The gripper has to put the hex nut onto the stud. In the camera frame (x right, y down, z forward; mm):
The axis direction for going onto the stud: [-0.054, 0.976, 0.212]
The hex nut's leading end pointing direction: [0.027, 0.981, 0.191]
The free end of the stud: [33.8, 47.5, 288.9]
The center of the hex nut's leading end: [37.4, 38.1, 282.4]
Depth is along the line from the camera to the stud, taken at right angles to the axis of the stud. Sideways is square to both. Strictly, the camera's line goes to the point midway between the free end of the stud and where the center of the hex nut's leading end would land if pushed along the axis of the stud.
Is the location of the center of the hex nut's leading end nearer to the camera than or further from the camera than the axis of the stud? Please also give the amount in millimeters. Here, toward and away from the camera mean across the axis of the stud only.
3.8 mm nearer
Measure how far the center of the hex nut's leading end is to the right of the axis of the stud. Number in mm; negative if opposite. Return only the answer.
3.6
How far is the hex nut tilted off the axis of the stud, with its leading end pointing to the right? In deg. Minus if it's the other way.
5
